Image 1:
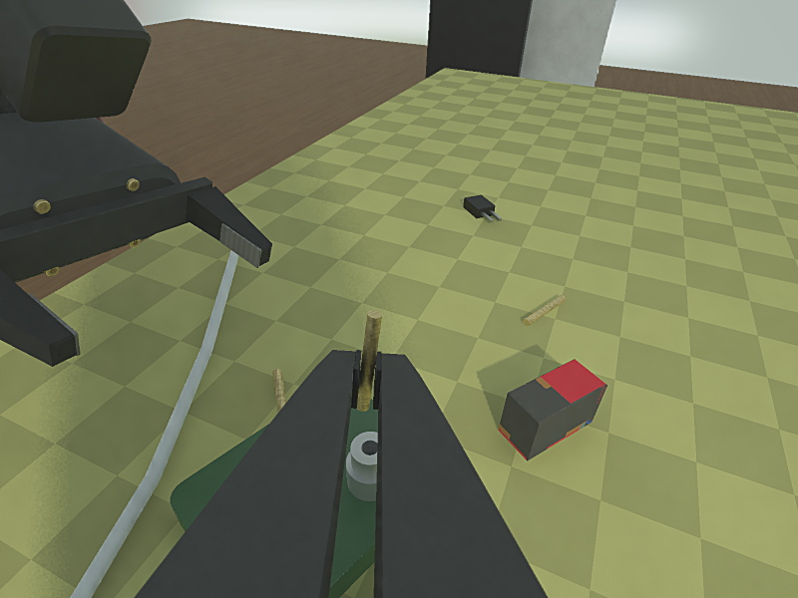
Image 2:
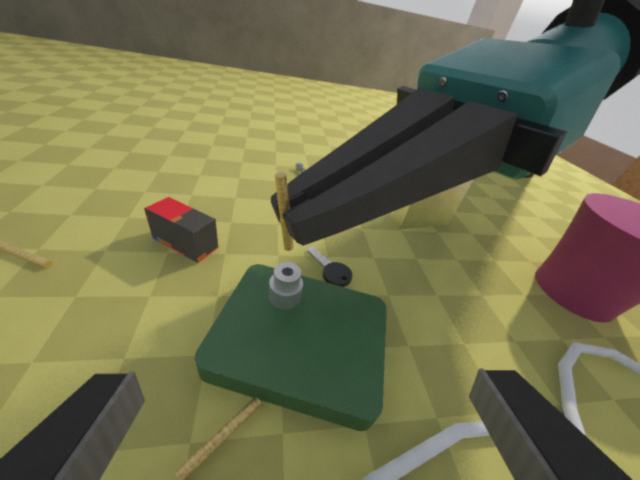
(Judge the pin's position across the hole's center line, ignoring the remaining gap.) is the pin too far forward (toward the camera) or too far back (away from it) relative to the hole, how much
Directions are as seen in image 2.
too far forward, 3 mm

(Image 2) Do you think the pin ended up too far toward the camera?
Yes

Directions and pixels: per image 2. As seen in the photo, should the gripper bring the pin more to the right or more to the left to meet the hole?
It should bring it more to the right.

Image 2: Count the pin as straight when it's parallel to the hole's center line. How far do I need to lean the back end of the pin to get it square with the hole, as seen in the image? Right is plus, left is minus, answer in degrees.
10°

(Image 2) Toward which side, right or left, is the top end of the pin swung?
left
